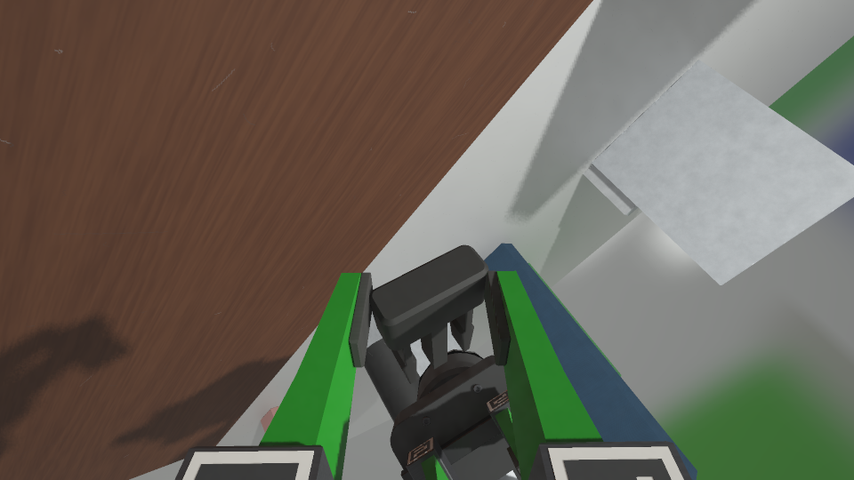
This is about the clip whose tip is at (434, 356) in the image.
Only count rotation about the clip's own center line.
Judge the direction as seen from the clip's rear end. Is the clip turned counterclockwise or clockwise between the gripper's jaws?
counterclockwise
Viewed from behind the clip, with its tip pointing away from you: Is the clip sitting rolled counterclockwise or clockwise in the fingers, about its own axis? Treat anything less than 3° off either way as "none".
counterclockwise
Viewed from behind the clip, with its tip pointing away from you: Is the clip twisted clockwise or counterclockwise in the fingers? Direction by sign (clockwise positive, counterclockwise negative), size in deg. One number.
-30.1
